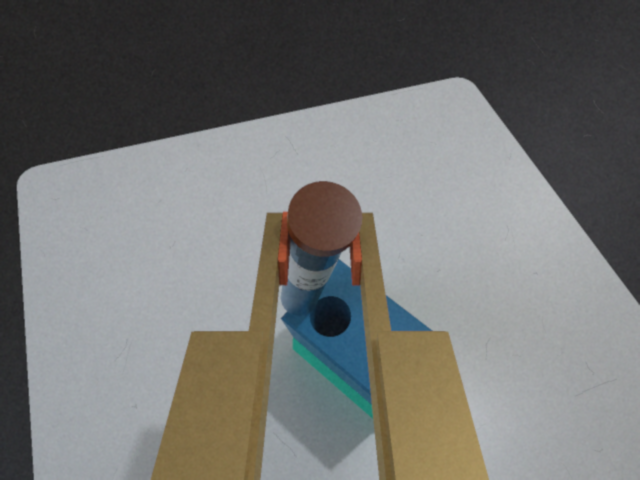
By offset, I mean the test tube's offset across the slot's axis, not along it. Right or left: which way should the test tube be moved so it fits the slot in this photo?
right
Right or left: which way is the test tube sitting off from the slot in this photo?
left
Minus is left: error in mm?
-14.1 mm
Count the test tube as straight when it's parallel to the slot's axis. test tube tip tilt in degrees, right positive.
-11
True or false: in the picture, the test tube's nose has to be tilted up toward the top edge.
False
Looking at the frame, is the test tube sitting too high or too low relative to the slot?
Too high
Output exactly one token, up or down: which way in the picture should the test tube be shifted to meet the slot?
down
